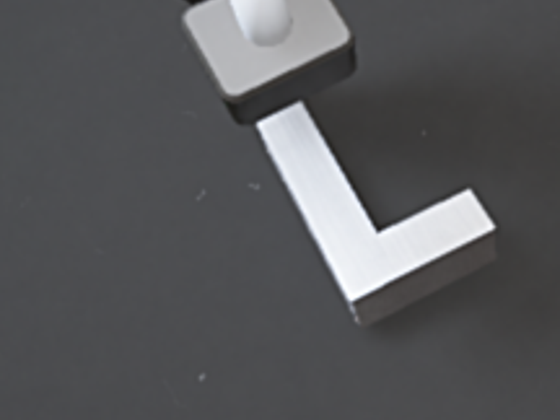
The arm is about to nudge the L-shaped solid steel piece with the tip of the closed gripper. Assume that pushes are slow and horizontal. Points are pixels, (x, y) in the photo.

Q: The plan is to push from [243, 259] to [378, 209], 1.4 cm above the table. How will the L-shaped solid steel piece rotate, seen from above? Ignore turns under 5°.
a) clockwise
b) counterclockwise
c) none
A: c

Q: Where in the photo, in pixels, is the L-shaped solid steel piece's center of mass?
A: [359, 218]
